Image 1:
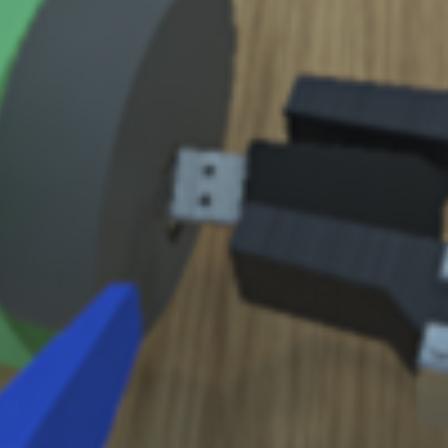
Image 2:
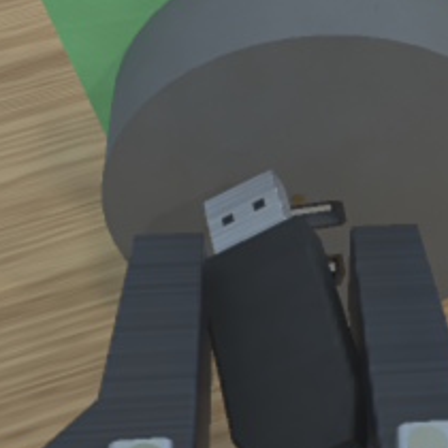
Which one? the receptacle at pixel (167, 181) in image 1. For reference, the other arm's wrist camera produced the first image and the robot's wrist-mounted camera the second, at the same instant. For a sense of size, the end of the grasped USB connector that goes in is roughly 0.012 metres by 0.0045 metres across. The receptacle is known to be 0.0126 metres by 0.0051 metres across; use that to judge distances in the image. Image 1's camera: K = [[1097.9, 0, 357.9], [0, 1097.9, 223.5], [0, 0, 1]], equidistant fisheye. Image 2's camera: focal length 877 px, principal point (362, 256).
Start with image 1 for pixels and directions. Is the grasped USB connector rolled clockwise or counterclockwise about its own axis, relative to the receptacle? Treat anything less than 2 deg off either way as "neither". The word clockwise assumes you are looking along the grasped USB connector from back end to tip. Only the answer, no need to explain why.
Counterclockwise

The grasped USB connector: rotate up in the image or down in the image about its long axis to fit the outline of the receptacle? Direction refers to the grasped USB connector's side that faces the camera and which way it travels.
Up

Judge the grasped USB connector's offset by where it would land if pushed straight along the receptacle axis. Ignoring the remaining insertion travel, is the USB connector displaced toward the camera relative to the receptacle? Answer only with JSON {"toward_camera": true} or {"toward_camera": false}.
{"toward_camera": true}

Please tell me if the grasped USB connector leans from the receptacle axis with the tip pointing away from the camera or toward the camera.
Toward

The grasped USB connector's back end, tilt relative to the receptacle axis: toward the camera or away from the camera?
Away

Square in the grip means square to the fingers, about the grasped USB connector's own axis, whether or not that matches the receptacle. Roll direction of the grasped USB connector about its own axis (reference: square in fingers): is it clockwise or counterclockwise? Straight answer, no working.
Counterclockwise

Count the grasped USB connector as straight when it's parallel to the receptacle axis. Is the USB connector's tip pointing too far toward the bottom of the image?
Yes
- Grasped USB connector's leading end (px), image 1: (176, 185)
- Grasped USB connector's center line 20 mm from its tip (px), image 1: (290, 196)
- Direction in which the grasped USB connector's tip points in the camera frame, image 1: [-1.00, -0.10, 0.00]
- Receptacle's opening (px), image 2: (303, 217)
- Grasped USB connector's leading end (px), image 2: (243, 193)
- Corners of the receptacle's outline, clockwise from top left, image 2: (264, 213), (337, 203), (341, 222), (270, 232)
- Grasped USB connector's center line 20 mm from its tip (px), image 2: (269, 294)
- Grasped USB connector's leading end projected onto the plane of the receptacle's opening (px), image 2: (242, 162)
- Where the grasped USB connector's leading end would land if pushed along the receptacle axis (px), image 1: (141, 176)
